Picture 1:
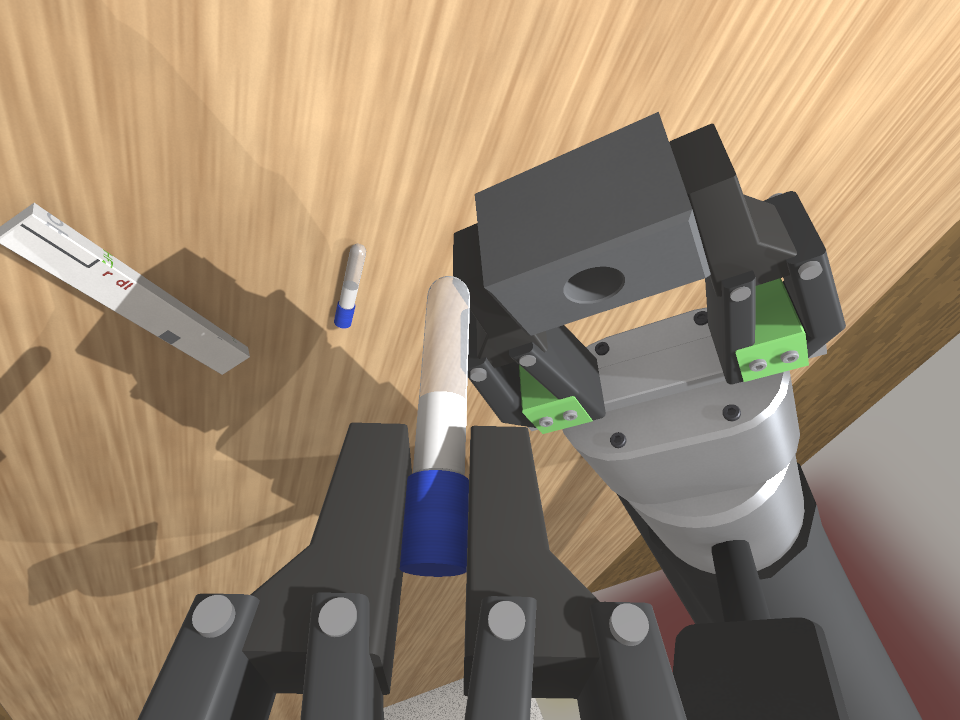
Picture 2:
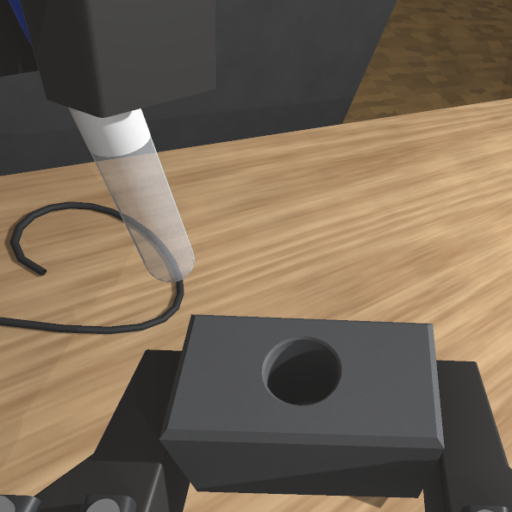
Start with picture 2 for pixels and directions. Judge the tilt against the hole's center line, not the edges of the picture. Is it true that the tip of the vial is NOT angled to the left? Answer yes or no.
yes
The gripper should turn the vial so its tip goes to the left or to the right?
So the tip goes to the left.
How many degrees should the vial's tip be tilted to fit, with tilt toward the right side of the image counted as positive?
-2°
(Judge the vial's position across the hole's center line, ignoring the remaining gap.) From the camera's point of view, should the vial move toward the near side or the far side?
Toward the near side.
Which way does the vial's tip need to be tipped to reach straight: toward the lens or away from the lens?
Away from the lens, by 5°.
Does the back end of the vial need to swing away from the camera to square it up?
No
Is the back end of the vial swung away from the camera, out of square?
Yes
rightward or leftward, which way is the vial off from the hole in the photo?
leftward
